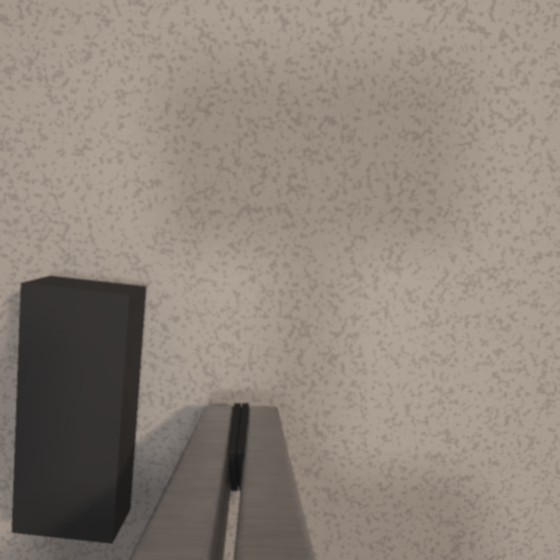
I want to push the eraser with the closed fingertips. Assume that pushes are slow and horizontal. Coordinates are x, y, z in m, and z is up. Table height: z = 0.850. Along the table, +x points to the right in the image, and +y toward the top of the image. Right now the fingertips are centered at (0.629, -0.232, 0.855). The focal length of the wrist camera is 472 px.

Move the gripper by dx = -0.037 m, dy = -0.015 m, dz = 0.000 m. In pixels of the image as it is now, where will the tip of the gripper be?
(90, 481)

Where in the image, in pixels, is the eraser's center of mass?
(80, 406)

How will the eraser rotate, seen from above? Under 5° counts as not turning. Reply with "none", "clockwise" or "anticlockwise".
clockwise
